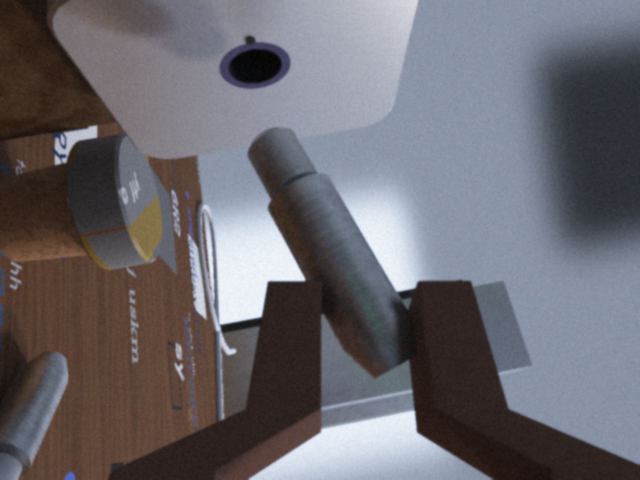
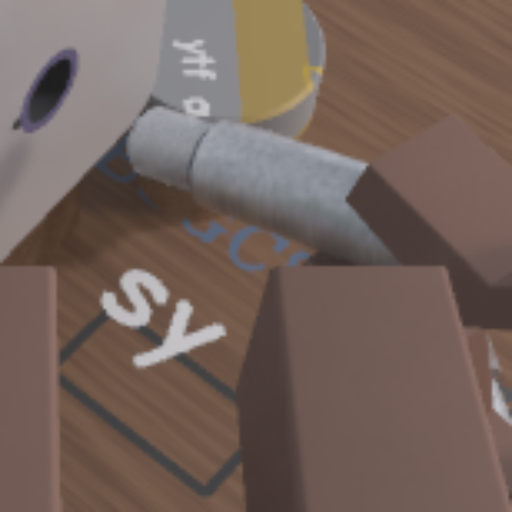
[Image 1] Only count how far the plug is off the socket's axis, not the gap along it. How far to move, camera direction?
1.4 mm toward the camera.

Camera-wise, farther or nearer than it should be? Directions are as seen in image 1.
Farther

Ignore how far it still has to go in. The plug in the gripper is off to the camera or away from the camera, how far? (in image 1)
Away from the camera, 1.4 mm.

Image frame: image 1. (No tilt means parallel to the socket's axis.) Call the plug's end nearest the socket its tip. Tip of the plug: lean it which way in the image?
Right

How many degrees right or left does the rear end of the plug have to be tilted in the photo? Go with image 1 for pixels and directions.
17° left.
